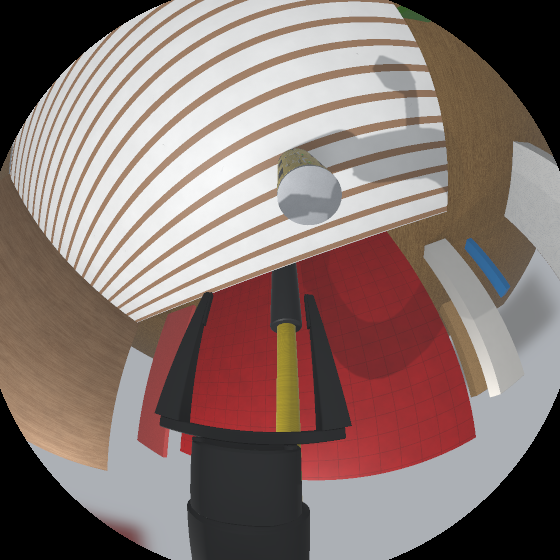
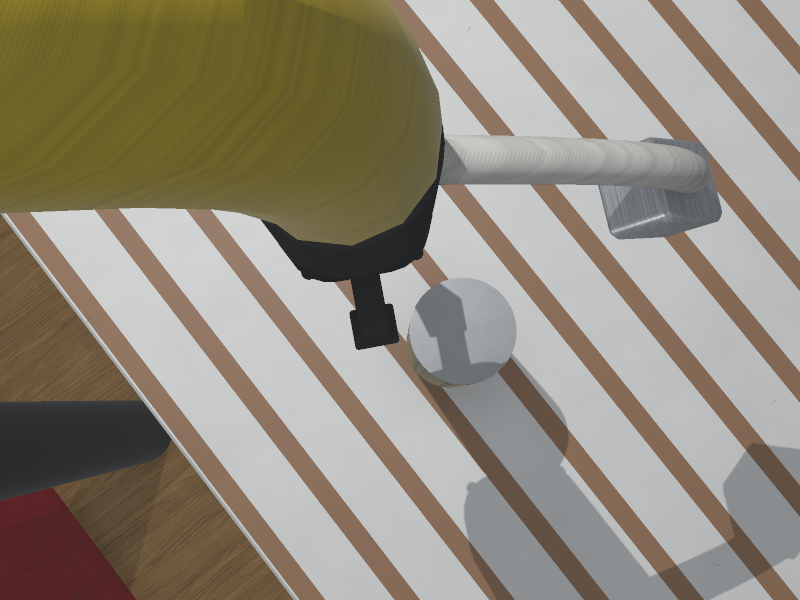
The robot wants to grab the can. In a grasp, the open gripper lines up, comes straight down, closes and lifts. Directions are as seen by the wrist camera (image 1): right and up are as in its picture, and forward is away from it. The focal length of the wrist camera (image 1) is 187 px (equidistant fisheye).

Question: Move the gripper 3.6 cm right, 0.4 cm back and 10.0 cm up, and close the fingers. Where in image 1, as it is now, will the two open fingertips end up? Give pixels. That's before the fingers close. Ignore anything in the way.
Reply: [267, 157] and [347, 164]

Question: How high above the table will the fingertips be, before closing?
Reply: 13.1 cm

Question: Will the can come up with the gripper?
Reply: No.
